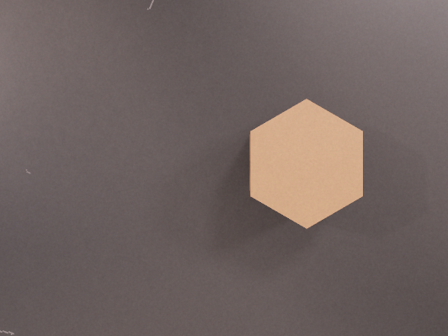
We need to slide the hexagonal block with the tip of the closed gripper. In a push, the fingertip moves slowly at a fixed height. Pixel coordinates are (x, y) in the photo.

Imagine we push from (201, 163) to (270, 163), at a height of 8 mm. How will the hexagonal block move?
It slides along with almost no turn.
